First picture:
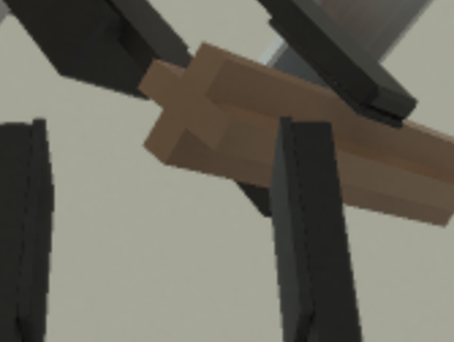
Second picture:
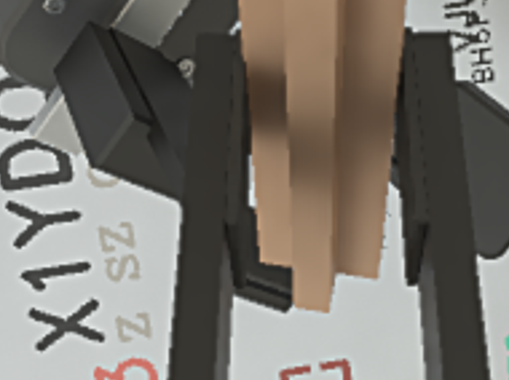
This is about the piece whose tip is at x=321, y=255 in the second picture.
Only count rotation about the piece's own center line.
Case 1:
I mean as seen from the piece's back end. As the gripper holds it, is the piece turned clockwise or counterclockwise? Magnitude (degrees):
Clockwise, 10 deg
